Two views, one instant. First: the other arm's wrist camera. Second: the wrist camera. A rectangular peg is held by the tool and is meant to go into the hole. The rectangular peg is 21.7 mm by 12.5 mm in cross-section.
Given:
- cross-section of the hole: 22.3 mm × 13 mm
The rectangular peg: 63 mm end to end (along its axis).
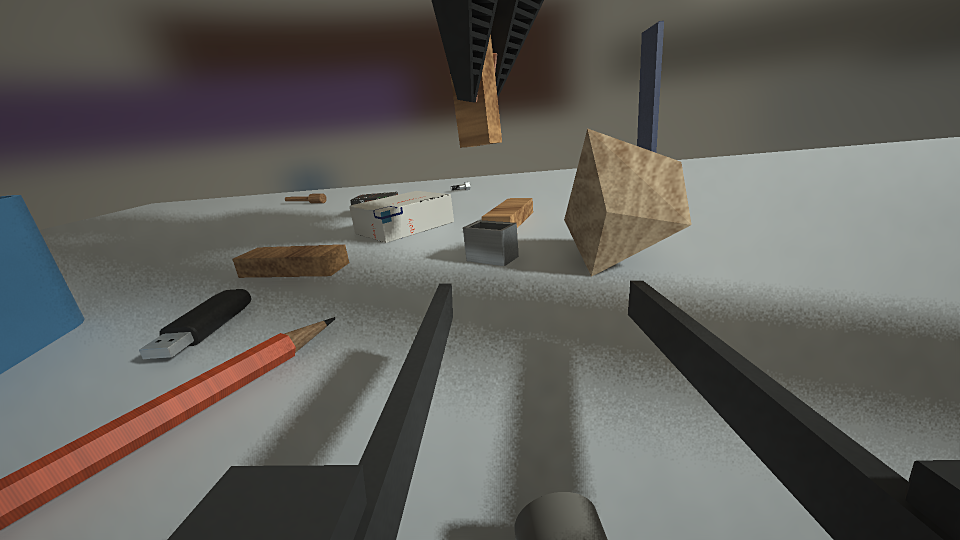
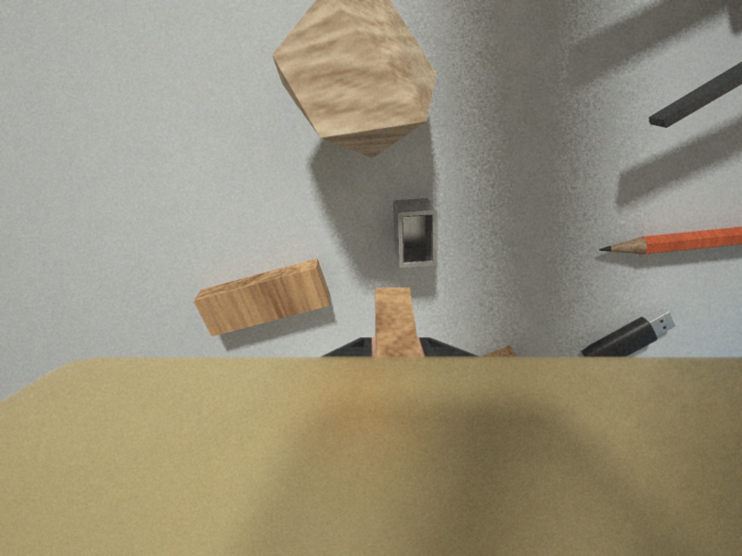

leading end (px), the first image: (481, 145)
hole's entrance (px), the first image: (489, 225)
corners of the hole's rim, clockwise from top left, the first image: (467, 227), (479, 221), (511, 223), (500, 229)
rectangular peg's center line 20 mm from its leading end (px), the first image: (476, 108)
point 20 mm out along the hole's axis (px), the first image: (486, 190)
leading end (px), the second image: (391, 312)
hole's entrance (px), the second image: (417, 239)
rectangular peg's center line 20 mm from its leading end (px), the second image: (394, 346)
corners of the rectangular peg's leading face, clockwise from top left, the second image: (375, 287), (409, 287), (407, 335), (375, 335)
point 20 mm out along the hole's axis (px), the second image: (425, 256)
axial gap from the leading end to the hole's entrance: 43 mm
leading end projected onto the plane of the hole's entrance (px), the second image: (382, 266)
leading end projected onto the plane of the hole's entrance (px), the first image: (487, 217)

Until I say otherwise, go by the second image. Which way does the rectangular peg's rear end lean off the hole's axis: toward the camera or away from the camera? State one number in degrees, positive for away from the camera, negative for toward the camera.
3

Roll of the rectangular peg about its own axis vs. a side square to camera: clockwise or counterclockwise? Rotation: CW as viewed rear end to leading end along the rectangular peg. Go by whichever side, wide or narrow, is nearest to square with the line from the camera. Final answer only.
clockwise

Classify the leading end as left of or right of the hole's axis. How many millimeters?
left, 19 mm

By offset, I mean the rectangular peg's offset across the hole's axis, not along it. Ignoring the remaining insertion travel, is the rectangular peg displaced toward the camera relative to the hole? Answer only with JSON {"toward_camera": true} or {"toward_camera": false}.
{"toward_camera": false}

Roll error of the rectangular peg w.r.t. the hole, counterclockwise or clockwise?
clockwise

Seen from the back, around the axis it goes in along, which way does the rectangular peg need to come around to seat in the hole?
Counterclockwise

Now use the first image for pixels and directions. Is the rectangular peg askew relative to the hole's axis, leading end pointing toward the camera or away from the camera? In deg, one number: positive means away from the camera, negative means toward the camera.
-5
